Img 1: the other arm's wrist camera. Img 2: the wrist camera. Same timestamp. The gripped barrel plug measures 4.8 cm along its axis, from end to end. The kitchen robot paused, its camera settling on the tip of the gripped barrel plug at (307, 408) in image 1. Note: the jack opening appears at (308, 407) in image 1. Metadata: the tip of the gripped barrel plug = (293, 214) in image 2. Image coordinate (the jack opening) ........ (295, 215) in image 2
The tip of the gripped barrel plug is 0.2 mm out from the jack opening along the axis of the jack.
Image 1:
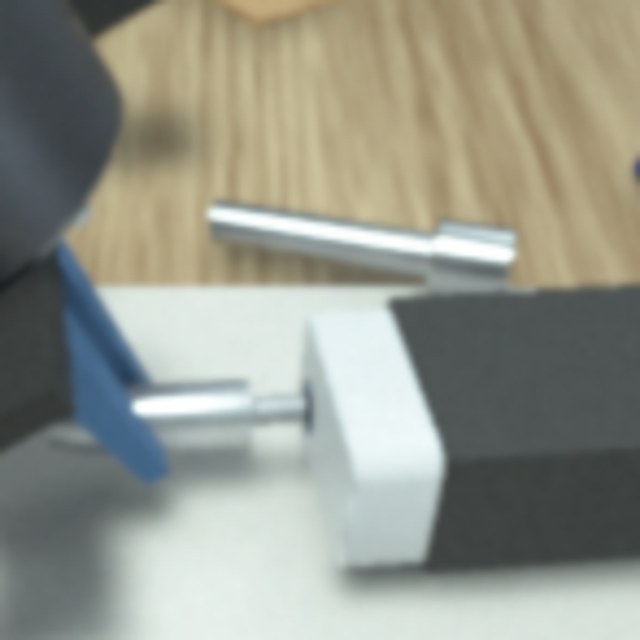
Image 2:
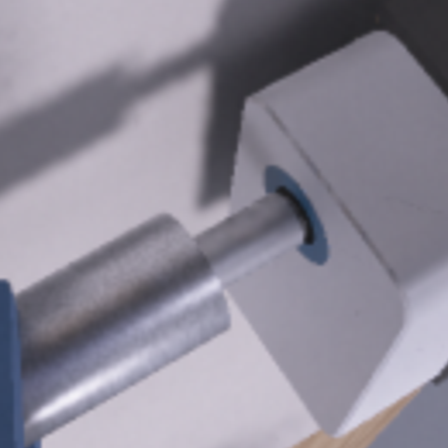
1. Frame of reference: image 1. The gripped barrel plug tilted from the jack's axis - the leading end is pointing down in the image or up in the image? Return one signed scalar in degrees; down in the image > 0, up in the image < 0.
0
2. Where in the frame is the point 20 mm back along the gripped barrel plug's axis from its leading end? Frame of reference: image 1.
(199, 414)
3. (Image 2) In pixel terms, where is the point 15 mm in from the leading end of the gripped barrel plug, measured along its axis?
(155, 293)
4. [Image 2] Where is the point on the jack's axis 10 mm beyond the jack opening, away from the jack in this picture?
(205, 266)
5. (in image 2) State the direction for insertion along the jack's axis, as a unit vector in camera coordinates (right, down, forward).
[0.86, -0.50, 0.08]
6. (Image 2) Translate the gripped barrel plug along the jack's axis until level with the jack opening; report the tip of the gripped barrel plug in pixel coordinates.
(294, 214)
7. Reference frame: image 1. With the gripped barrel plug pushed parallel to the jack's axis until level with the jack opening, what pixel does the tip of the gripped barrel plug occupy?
(308, 408)
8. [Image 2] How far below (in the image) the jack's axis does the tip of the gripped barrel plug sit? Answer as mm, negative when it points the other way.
-0.1
